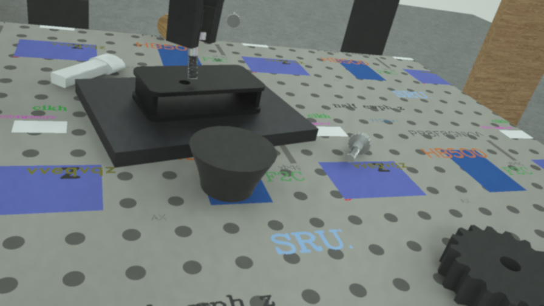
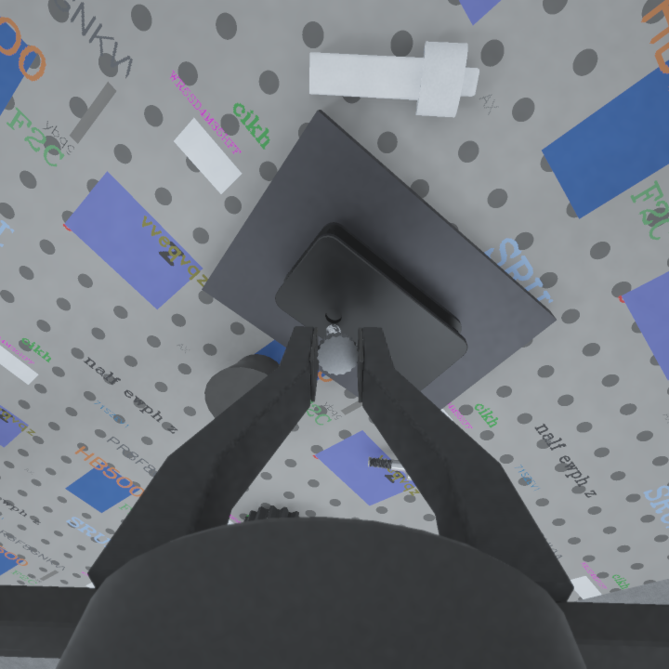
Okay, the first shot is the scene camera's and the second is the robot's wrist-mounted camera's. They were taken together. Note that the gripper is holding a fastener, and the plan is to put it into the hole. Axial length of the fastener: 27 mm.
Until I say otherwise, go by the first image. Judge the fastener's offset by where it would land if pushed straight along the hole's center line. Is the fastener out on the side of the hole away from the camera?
No
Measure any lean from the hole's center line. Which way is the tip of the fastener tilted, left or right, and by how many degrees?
Right, 6 degrees
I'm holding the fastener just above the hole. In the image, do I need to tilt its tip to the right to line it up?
No
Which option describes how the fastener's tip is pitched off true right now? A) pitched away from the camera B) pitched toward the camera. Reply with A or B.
B
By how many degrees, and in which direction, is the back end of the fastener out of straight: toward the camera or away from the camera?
15°, away from the camera
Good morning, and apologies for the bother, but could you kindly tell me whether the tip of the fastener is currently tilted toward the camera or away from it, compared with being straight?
Toward
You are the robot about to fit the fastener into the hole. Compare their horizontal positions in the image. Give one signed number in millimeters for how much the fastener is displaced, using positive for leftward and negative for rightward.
-4.4 mm
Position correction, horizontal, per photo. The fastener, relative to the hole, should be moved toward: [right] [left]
Left
